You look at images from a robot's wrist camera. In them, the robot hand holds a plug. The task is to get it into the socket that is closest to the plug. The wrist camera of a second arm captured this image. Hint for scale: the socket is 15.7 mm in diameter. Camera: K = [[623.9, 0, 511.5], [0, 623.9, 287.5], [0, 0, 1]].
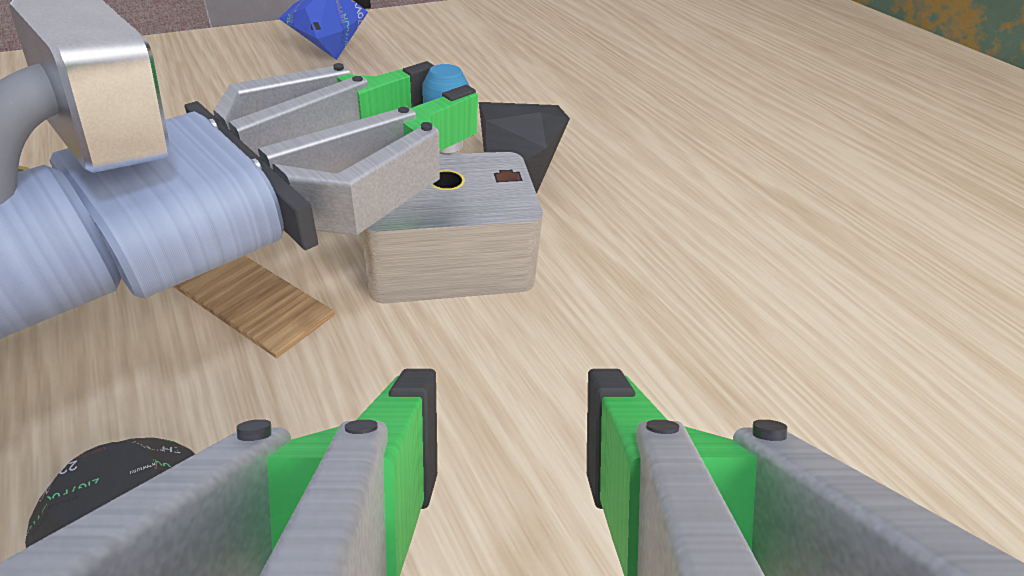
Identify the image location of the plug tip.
(446,149)
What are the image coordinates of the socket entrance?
(446,179)
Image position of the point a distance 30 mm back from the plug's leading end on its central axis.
(446,90)
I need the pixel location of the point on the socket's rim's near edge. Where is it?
(446,188)
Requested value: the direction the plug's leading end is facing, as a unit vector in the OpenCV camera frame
[-0.05, 0.76, 0.65]
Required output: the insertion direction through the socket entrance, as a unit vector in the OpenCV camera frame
[-0.06, 0.73, 0.68]
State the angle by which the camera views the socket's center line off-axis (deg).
57 degrees
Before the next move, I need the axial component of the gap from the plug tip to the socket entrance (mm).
17.0 mm
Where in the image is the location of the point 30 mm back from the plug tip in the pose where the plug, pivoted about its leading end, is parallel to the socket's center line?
(446,91)
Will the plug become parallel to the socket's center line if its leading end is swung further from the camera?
Yes
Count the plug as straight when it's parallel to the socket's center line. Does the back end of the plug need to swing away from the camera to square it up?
No
